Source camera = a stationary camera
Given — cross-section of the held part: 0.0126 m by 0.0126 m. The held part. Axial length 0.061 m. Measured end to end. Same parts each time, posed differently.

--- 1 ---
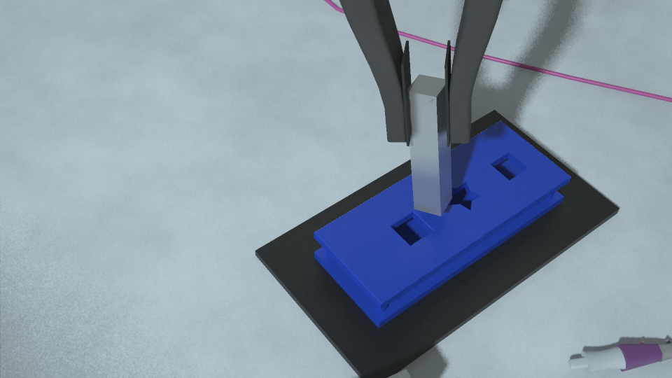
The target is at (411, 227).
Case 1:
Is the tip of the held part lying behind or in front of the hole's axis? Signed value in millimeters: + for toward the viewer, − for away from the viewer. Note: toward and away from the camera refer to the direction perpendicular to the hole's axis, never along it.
-9
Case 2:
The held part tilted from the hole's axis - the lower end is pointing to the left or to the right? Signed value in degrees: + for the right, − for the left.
+9
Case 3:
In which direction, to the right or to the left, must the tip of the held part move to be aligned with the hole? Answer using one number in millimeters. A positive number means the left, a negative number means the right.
+7
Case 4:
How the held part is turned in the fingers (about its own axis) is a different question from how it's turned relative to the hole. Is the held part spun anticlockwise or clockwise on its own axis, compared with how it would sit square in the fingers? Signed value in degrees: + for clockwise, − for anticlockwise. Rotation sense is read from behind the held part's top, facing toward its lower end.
+19
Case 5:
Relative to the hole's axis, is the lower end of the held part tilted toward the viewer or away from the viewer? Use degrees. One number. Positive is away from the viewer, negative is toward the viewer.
-8

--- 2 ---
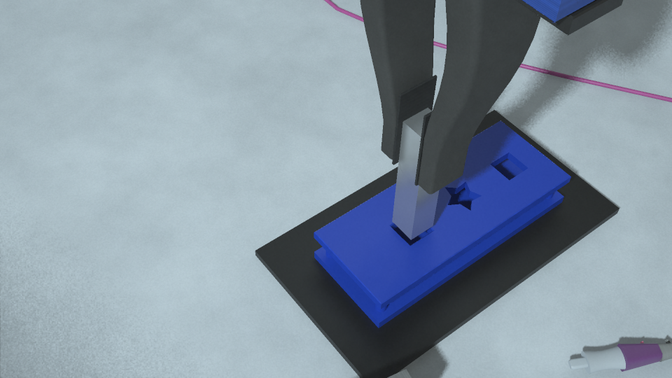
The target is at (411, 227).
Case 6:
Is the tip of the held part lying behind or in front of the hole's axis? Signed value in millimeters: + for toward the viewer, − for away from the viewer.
0
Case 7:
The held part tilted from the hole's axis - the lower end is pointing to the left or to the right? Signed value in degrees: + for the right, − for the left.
0
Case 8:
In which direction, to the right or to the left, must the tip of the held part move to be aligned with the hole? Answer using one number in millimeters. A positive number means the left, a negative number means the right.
0
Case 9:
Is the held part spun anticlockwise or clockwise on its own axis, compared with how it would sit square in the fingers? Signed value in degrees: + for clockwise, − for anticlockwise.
0
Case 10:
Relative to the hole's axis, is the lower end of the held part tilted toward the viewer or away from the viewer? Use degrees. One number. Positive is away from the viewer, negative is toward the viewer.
0

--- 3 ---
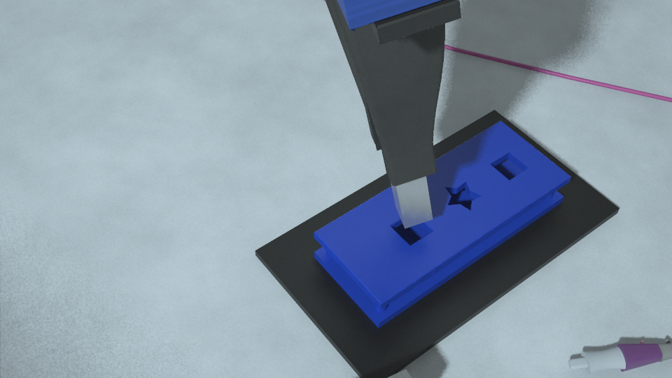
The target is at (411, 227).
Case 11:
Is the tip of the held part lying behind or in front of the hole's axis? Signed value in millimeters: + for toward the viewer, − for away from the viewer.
0
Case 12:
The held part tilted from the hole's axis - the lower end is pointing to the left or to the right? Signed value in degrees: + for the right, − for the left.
+11
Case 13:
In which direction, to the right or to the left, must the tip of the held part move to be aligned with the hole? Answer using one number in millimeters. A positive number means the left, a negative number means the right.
0
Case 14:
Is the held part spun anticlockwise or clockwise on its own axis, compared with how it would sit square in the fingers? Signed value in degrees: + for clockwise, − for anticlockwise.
0
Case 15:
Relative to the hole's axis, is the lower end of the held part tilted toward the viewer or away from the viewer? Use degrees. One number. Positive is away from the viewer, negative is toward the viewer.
+3
